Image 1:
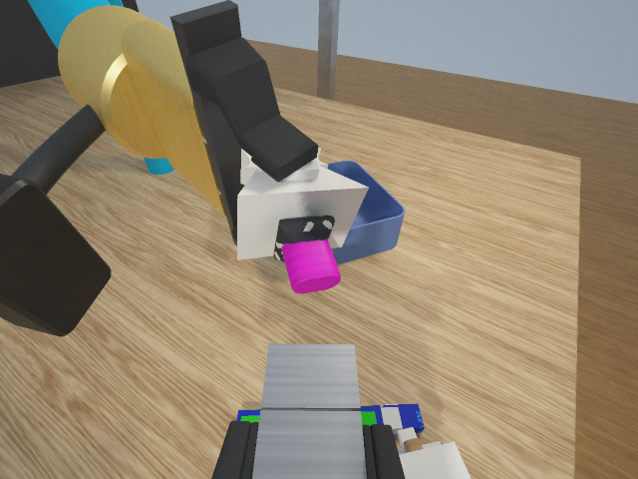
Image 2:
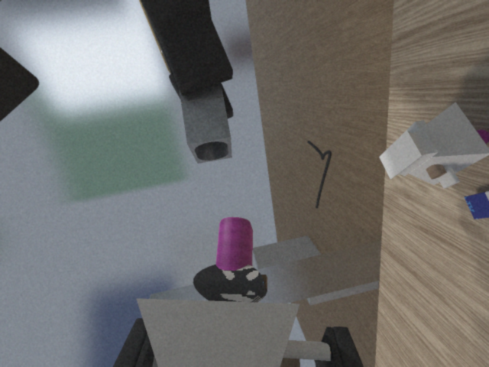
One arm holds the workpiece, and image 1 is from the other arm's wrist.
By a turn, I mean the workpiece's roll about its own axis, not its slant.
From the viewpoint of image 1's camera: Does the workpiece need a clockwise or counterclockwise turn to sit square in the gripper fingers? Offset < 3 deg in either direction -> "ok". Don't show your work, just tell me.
counterclockwise
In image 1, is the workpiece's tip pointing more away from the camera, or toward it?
toward
